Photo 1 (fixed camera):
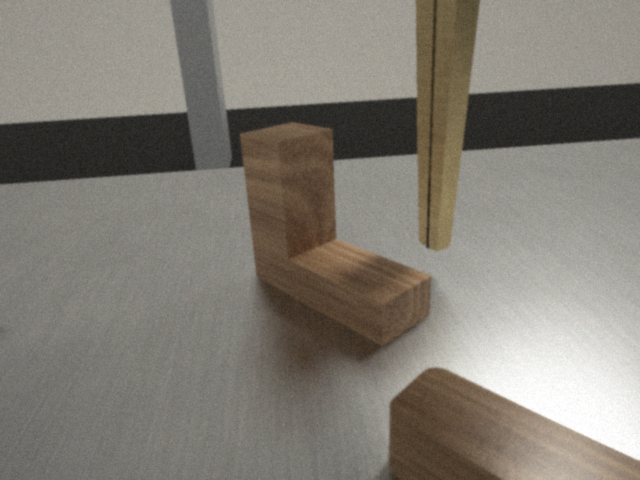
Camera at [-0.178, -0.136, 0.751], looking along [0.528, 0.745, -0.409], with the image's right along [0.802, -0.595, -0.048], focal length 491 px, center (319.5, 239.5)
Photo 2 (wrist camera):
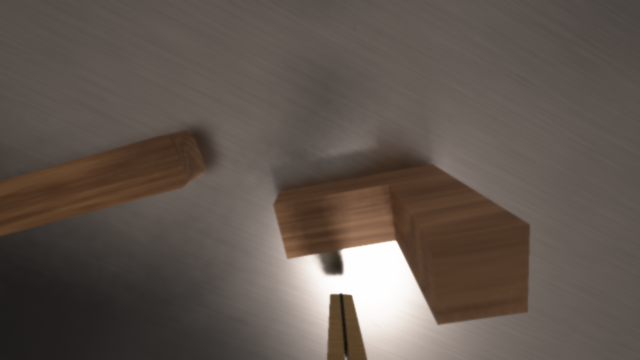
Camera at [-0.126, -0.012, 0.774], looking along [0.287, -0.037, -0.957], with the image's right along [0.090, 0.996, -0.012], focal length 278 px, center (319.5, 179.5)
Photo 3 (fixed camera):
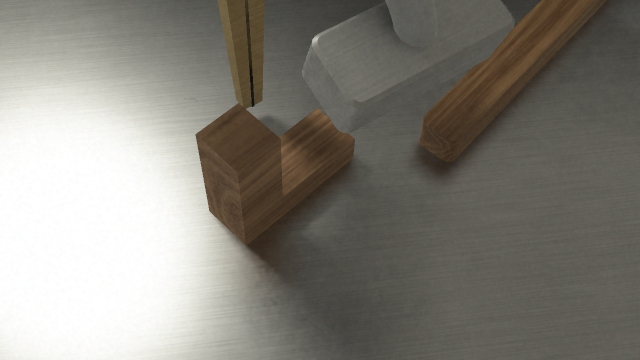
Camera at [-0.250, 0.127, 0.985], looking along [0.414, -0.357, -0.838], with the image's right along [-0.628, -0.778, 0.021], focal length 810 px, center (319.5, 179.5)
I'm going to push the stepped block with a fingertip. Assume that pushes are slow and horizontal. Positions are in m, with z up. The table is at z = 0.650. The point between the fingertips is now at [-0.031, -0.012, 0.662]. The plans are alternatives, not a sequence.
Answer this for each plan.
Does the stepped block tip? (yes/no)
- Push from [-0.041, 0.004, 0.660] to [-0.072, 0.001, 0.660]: no
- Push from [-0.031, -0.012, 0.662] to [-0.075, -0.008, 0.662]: no
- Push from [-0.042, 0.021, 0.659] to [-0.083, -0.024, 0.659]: no
